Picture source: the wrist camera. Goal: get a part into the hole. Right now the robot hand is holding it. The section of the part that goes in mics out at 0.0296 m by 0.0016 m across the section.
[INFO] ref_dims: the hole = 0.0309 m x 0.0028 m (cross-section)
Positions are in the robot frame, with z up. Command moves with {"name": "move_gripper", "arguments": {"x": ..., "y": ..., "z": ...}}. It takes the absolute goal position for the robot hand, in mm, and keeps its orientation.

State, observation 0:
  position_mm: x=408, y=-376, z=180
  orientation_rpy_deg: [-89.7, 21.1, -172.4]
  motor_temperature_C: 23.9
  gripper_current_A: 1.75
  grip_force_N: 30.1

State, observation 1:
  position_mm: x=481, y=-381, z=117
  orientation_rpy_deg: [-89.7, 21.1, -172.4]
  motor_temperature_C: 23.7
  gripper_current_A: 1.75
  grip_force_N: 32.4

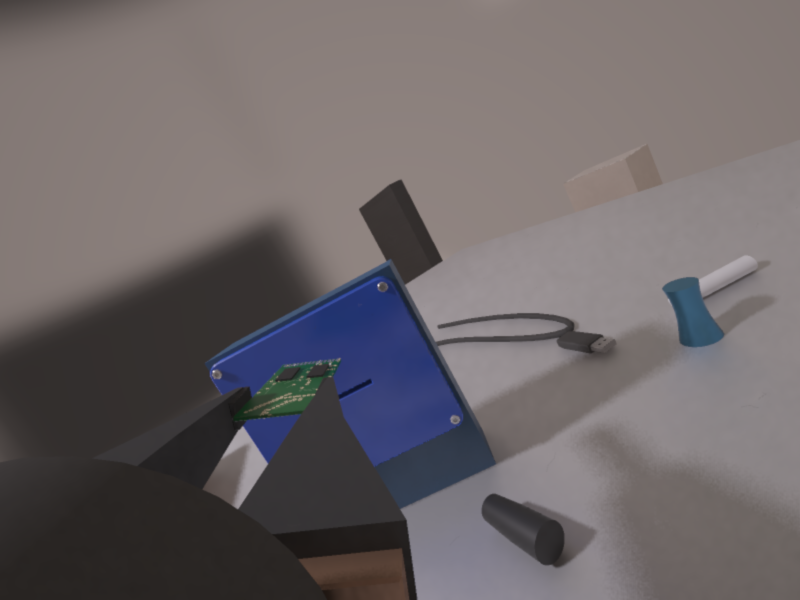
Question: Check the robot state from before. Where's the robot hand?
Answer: x=481, y=-381, z=117
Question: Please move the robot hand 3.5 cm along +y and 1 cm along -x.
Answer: {"name": "move_gripper", "arguments": {"x": 471, "y": -346, "z": 117}}
